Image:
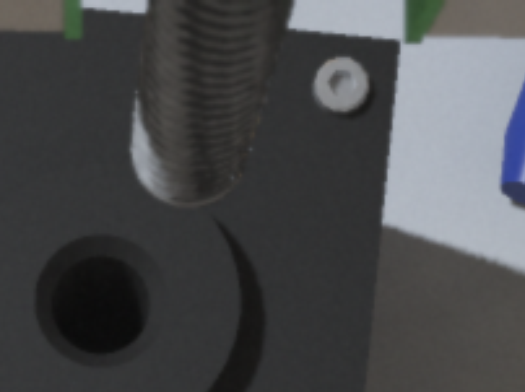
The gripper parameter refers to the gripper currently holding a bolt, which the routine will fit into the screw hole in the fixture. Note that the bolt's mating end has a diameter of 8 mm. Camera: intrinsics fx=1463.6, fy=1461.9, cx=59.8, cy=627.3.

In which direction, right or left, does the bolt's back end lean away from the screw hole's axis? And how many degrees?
0°

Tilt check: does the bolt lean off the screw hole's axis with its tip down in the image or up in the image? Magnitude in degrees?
down, 5°

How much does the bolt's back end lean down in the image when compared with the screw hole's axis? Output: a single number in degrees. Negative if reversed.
-5

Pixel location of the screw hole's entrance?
[101, 301]

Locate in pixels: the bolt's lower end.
[188, 154]

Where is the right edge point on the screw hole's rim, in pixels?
[151, 300]

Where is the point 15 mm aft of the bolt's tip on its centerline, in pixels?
[211, 40]

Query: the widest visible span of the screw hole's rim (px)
100 px

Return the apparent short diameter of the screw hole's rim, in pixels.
98 px

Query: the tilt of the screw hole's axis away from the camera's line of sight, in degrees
14°

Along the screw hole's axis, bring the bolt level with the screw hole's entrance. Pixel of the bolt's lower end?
[153, 299]

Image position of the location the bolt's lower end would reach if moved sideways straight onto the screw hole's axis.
[115, 156]
